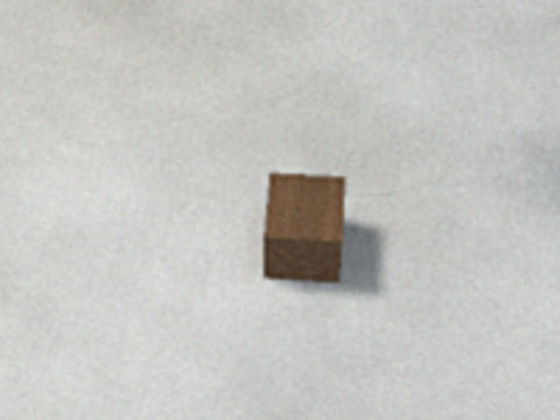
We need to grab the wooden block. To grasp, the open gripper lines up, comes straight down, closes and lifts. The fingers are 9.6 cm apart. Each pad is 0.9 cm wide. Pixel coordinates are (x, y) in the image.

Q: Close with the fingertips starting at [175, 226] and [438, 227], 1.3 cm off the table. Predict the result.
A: It's held firmly, and lifts cleanly.
